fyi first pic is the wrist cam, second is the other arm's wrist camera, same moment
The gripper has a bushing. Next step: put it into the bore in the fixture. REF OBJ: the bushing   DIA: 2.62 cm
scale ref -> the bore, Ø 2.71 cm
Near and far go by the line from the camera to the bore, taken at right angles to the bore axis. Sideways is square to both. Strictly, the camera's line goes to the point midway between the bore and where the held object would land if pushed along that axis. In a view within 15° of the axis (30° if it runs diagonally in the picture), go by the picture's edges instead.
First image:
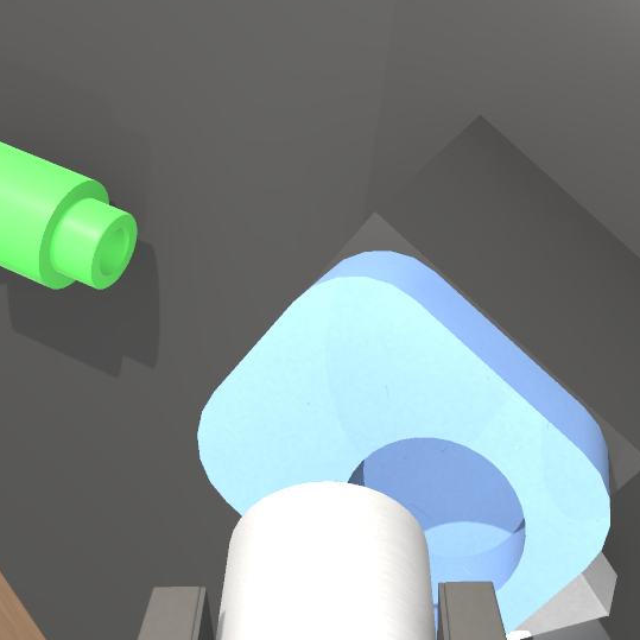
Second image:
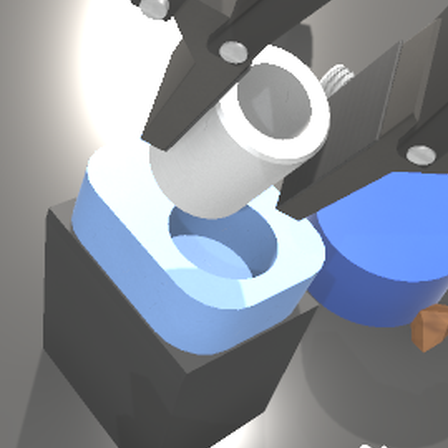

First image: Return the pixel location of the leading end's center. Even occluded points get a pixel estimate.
(328, 556)
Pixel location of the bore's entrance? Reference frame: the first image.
(430, 524)
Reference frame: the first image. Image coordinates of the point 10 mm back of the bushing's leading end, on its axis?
(327, 618)
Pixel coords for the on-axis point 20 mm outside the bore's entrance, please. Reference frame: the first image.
(406, 598)
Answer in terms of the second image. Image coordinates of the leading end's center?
(202, 164)
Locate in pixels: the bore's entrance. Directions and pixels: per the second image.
(223, 234)
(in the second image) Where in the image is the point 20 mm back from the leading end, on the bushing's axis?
(247, 124)
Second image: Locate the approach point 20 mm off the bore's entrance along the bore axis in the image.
(254, 174)
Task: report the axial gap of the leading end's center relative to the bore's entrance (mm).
16.3
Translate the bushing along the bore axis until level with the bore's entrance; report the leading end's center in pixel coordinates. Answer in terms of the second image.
(180, 213)
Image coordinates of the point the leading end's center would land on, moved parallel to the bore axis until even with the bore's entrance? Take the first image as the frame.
(356, 501)
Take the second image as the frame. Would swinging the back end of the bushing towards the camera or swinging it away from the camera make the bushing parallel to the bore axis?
Away
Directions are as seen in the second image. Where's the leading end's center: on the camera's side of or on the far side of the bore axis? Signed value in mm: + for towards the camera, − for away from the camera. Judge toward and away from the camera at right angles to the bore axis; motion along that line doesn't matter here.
-0.6
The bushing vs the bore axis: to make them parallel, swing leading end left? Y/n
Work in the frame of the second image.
No
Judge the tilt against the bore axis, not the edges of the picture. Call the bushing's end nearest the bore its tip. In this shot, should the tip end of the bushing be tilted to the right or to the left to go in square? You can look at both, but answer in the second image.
It should be tilted to the right.
